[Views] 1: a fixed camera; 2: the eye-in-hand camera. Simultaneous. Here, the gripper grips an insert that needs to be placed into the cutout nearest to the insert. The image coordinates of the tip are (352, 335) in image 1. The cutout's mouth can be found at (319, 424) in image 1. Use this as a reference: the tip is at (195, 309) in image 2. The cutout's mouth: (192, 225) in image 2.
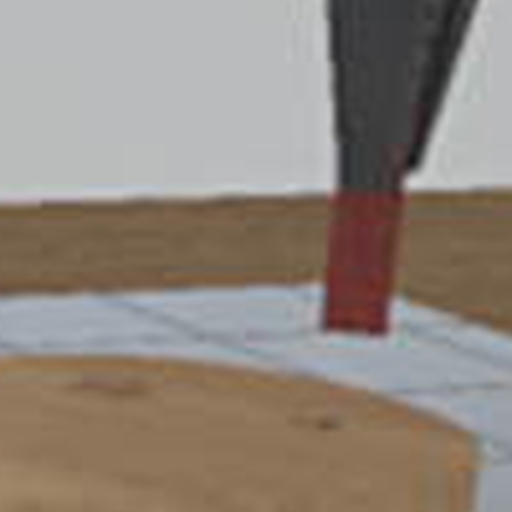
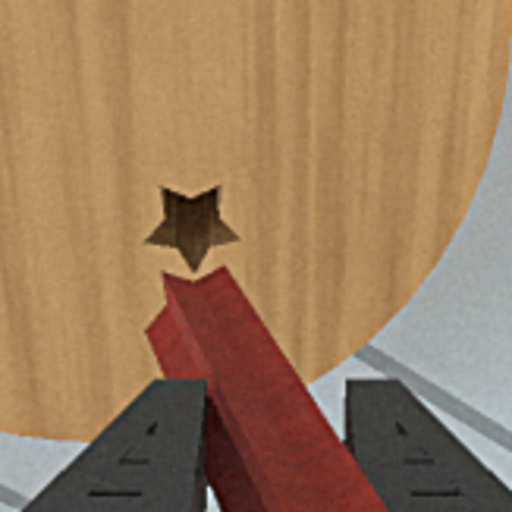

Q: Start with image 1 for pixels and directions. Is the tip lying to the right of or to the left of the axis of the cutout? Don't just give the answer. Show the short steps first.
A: Tip at (352, 335), cutout at (319, 424)
Gap along the axis ≈ 12.8 mm
Pushed straight in, it lands at (339, 428)
Its miss has a component of 20.9 px to the right
Scale that way ≈ 7.55 px/mm
Offset = 20.9 / 7.55 = 2.8 mm
Final answer: Right
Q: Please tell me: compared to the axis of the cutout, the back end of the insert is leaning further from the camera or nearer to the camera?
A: Further
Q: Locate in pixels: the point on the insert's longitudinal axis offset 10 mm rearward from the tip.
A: (361, 260)
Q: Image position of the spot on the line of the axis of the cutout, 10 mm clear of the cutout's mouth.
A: (328, 351)
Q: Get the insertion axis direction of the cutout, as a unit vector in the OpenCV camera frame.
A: [-0.07, 0.95, 0.30]
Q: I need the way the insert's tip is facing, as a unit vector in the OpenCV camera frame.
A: [-0.10, 0.99, 0.12]
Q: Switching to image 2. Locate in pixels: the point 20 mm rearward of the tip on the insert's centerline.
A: (246, 405)
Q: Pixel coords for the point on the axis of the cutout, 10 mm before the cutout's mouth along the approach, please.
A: (194, 266)
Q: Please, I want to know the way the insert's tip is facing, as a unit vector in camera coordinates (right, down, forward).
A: [-0.25, -0.47, 0.85]
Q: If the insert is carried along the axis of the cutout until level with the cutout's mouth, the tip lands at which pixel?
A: (193, 254)
